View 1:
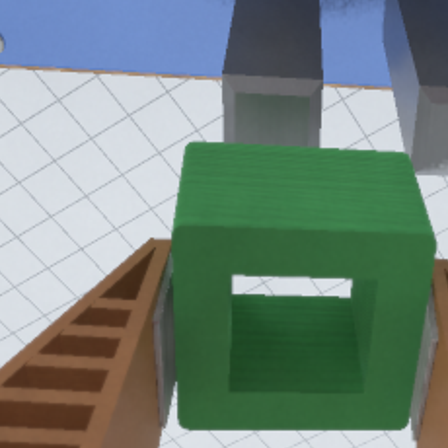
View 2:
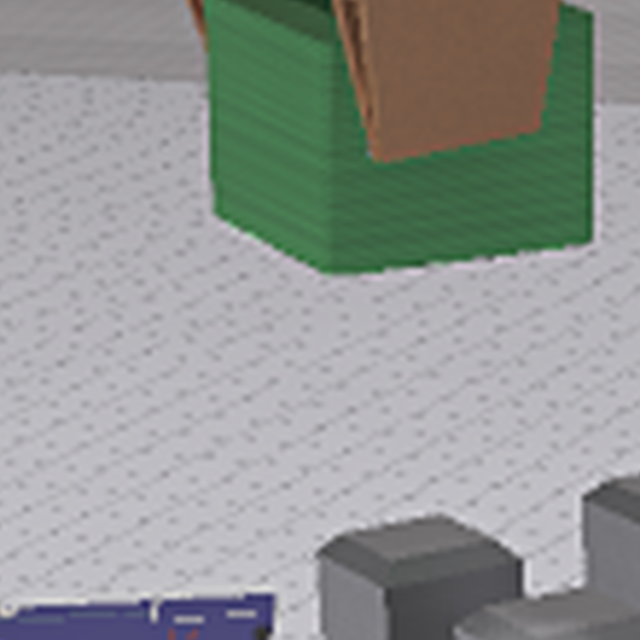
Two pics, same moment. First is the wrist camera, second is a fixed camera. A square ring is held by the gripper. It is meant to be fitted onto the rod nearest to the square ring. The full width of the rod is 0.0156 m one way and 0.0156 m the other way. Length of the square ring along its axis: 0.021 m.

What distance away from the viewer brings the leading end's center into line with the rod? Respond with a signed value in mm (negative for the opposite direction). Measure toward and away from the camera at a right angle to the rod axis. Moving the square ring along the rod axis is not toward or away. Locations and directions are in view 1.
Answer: -1.5
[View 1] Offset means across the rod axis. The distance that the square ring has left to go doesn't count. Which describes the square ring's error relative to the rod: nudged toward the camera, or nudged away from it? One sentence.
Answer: It's nudged away from the camera.
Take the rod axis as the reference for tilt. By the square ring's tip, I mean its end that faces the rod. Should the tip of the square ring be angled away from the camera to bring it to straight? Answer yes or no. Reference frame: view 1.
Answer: no
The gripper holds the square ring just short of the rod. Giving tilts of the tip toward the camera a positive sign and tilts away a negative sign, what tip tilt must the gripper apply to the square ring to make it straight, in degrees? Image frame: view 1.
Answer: +2°
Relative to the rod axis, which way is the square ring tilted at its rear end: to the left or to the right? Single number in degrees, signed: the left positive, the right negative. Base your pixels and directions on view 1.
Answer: -2
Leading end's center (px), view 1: [294, 244]
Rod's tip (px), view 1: [271, 129]
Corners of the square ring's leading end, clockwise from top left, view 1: [184, 139], [411, 151], [387, 332], [188, 328]
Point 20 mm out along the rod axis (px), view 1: [268, 191]
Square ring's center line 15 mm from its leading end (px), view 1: [298, 307]
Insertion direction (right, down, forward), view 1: [-0.07, -0.62, 0.78]
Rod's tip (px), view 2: [417, 536]
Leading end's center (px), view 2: [400, 229]
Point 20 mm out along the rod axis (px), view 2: [404, 337]
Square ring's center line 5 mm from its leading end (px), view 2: [399, 177]
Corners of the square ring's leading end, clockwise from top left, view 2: [207, 214], [465, 183], [597, 245], [329, 279]
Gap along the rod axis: 31.4 mm
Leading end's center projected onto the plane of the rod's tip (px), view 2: [421, 548]
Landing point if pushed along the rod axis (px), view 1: [295, 139]
